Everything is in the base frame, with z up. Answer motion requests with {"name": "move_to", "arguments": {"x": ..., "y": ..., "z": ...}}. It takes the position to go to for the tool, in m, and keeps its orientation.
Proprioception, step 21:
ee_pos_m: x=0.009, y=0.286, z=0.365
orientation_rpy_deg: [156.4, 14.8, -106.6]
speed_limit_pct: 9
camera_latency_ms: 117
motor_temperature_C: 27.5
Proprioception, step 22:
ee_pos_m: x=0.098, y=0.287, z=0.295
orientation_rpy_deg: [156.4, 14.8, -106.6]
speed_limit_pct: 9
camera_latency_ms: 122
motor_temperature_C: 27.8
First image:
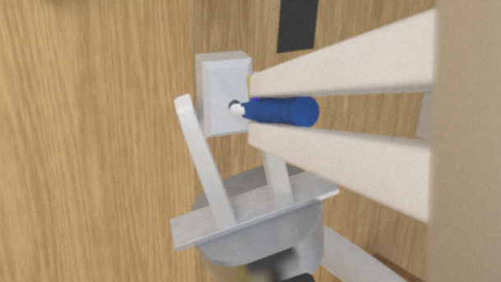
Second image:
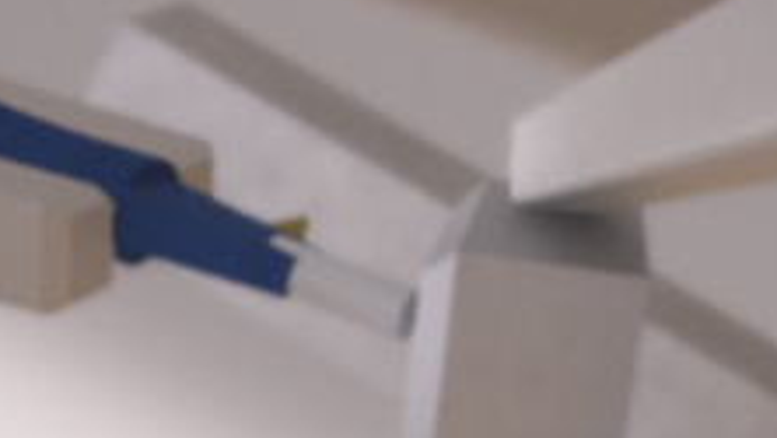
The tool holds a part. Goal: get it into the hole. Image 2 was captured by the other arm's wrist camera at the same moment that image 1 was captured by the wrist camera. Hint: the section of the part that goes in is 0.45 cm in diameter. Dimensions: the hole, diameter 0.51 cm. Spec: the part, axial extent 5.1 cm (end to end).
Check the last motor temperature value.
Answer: 27.8 C
